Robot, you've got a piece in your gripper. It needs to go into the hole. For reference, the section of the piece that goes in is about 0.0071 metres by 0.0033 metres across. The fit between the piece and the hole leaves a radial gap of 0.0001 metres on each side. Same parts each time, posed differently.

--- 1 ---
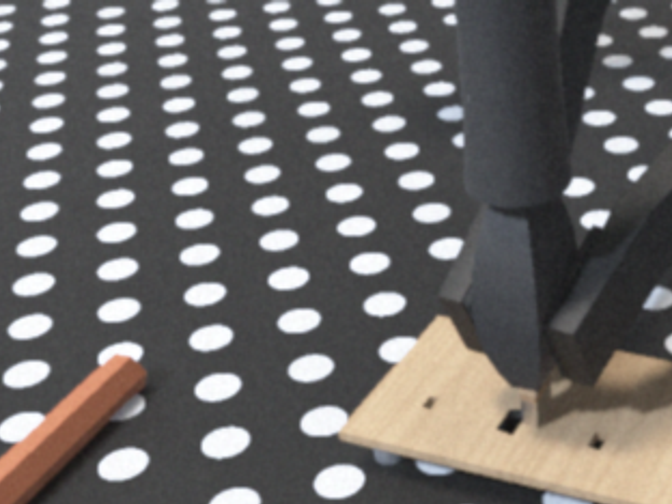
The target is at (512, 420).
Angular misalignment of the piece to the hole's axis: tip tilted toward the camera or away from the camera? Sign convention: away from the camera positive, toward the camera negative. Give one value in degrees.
0

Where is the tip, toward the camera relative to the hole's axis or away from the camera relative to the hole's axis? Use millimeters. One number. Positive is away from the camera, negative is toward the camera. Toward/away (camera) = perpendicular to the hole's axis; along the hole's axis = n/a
1

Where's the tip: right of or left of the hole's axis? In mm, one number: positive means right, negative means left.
4
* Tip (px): (536, 415)

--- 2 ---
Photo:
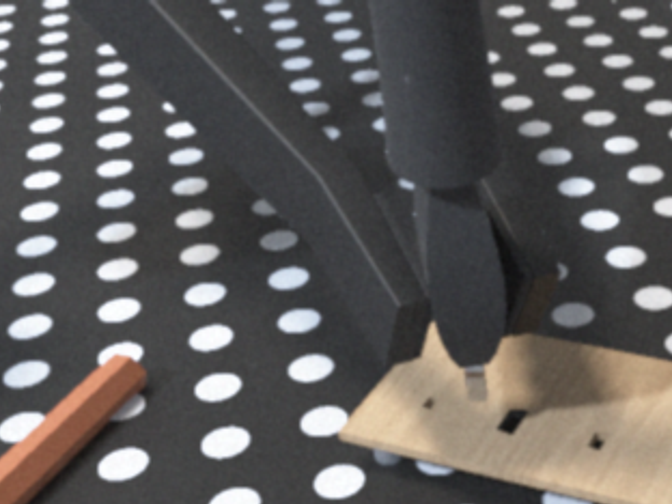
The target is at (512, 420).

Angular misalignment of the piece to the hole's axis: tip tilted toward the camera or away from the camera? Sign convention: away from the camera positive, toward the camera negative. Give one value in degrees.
7

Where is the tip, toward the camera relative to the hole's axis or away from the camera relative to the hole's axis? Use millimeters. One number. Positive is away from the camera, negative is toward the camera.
0

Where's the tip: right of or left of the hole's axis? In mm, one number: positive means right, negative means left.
-5
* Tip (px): (476, 388)

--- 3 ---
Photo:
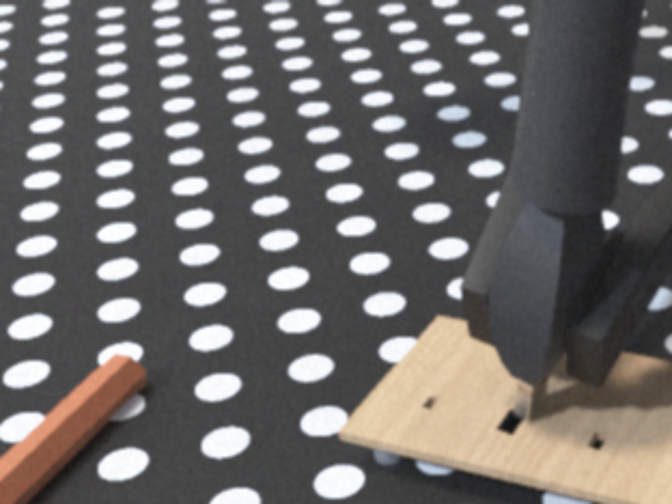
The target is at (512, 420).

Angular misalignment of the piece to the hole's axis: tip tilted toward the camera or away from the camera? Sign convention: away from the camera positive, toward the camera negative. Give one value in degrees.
5

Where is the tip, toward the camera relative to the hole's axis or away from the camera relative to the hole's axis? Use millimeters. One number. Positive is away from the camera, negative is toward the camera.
2

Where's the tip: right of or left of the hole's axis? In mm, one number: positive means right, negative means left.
3
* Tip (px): (528, 407)

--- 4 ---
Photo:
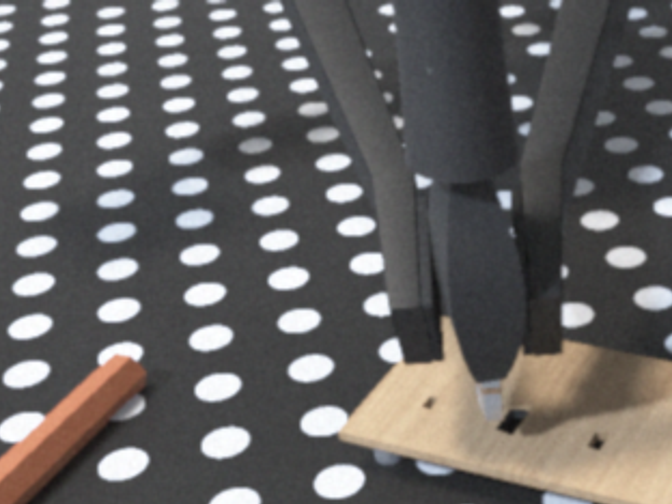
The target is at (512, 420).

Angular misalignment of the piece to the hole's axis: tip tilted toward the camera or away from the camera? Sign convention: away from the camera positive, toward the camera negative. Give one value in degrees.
-1

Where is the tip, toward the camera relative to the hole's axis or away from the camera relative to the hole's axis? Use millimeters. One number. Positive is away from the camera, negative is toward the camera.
-5

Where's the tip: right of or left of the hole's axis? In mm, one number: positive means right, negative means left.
-3
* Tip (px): (491, 409)

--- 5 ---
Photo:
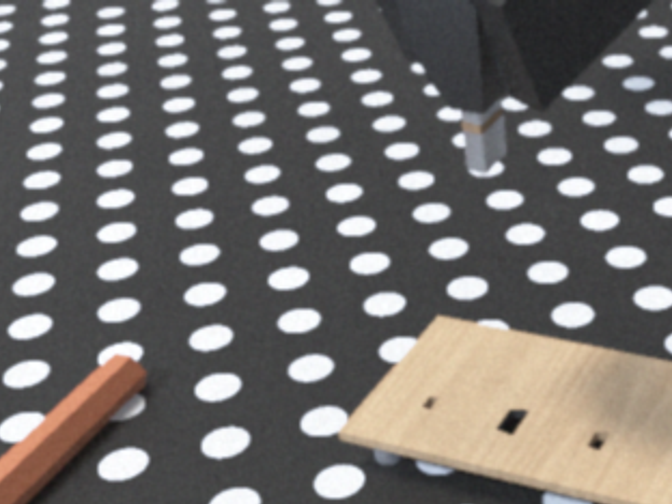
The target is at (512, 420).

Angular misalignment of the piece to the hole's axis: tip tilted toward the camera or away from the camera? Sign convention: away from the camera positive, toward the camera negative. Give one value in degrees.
0

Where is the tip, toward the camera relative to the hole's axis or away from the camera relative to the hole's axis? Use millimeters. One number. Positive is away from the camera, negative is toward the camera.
0

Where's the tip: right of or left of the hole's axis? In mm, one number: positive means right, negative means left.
0
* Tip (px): (486, 162)

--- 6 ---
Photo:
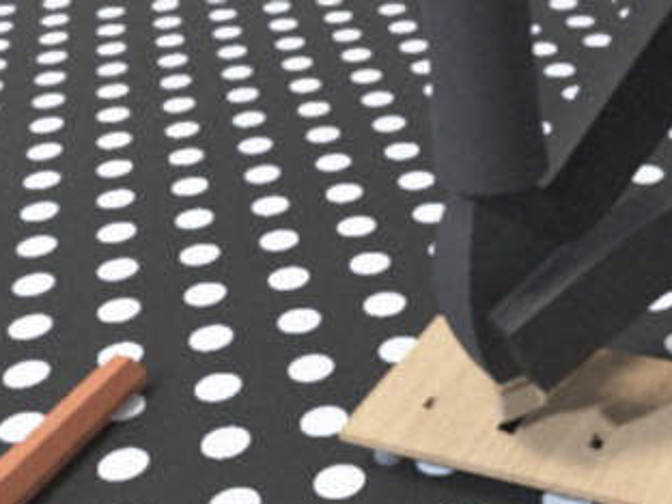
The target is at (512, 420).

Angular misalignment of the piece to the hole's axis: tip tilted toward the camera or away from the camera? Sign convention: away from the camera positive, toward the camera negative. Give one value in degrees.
0

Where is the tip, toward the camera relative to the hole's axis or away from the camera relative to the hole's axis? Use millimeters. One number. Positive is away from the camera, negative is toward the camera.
-1

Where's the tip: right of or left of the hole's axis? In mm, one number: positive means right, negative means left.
1
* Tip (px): (515, 411)

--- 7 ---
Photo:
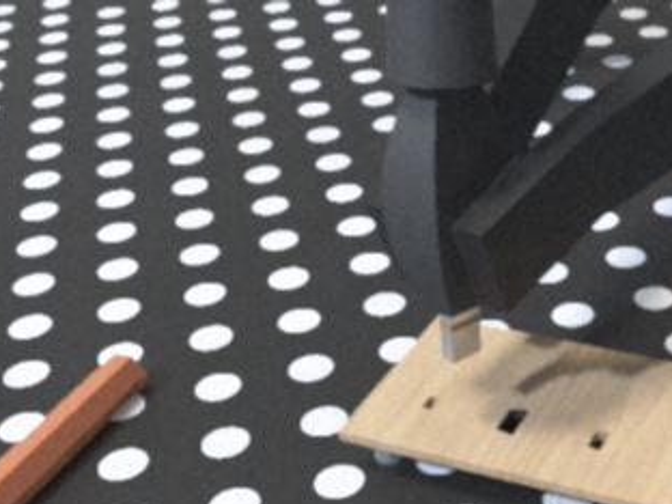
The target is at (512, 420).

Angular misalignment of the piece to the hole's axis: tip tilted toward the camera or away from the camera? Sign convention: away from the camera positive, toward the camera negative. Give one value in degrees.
-9

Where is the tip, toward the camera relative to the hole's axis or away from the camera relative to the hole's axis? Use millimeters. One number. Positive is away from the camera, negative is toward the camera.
3

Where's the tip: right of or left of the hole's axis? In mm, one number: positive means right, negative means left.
-7
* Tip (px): (460, 354)
